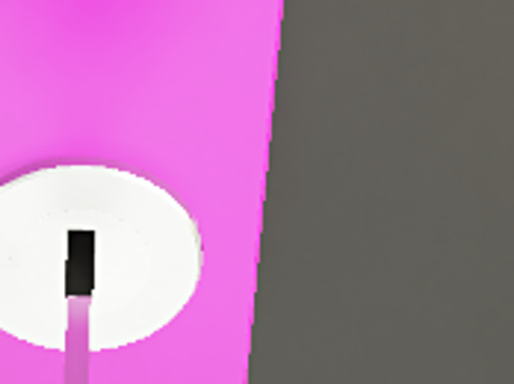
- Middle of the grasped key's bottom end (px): (78, 305)
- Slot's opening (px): (80, 263)
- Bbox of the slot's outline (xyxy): [64, 228, 96, 298]
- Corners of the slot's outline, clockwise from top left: (66, 228), (96, 229), (93, 298), (64, 297)
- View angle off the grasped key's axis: 46°
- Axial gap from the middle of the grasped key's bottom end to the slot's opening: 6 mm
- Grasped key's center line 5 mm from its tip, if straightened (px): (77, 346)
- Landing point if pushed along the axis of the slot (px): (80, 261)
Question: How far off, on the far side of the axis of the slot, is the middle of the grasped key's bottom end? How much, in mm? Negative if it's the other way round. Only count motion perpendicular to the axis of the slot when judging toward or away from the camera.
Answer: 0
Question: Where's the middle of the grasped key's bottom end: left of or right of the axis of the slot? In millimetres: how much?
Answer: 0 mm
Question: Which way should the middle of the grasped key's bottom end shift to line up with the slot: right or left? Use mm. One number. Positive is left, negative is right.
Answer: 0
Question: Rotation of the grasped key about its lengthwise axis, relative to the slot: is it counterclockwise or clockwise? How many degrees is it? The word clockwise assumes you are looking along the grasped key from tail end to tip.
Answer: 0°
